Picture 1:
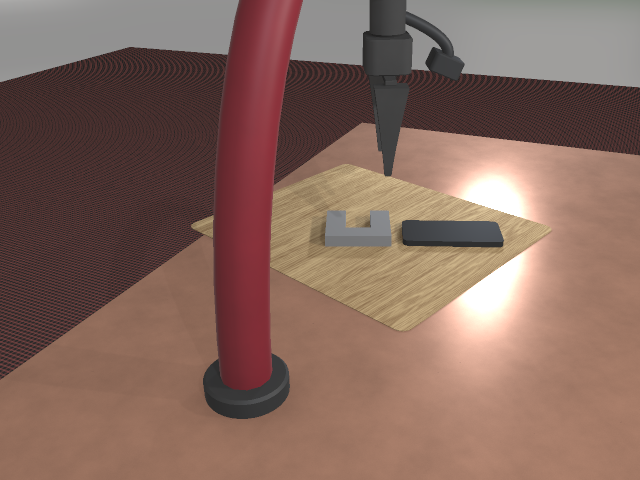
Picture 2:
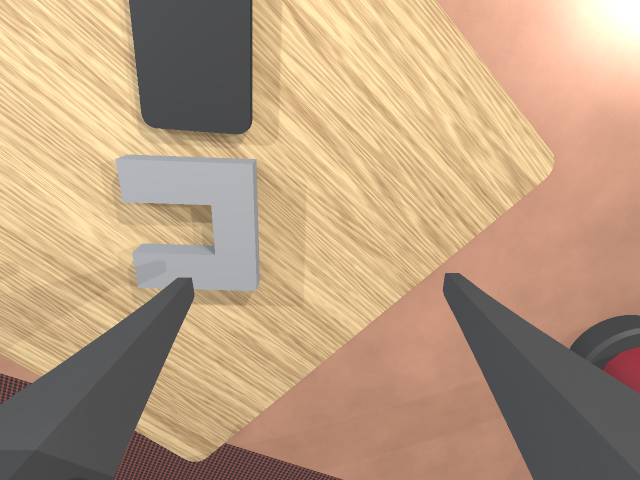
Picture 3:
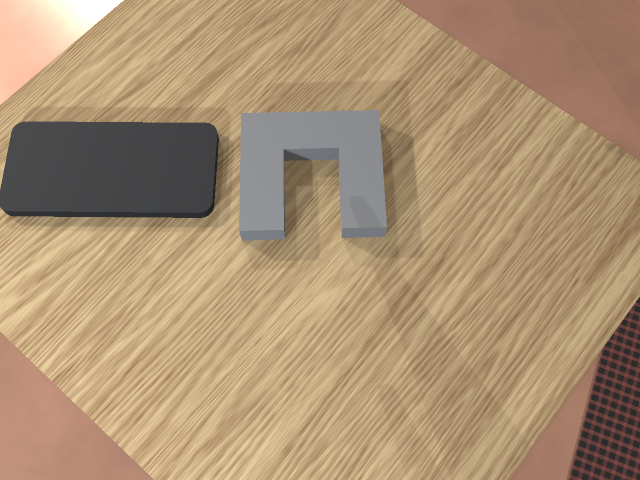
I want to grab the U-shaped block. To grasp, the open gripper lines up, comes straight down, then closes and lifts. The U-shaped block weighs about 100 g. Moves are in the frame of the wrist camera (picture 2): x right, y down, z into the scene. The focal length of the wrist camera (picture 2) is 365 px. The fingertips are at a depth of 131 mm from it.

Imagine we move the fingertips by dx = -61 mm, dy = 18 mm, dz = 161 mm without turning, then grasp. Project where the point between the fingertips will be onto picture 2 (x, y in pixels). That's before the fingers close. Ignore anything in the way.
[243, 281]

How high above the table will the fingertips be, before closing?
7 mm

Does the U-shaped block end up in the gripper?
No.
